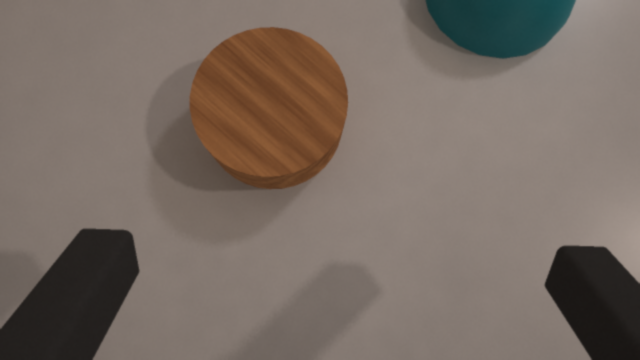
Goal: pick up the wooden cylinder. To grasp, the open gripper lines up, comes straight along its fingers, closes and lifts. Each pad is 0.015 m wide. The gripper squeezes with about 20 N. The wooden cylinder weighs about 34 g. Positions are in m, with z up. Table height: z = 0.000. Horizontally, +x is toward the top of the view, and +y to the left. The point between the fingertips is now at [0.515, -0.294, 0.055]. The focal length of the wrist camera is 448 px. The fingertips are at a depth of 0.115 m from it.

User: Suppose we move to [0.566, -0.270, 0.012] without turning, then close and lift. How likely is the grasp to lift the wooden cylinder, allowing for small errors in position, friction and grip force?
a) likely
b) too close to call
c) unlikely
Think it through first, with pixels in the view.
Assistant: Open fingertips: [124, 116] and [411, 128]
Their height above the table: 0.012 m
Way in: clear.
The fingers overlap it by 0.021 m from their tips.
Width at the pads: 0.054 m
Once gripped, the pads press on it about 5° from head-on.
Weight: about 34 g
Center of mass: [271, 111]
The pads can hold that.
Answer: a
